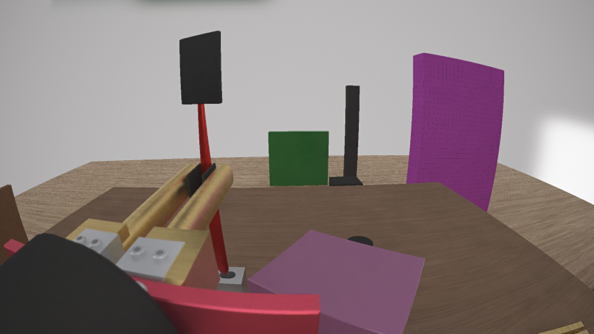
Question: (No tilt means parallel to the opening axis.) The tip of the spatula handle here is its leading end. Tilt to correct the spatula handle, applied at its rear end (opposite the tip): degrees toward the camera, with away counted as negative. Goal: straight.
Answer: -4°
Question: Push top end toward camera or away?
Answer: away
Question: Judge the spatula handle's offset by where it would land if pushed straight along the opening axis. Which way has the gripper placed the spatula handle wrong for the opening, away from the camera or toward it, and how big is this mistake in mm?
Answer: Toward the camera, 14.1 mm.
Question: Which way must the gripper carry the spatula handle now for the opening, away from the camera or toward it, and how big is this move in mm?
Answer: Away from the camera, 14.1 mm.
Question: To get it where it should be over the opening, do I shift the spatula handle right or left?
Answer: right
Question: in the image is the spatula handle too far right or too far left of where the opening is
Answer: too far left
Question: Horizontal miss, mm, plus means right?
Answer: -2.4 mm
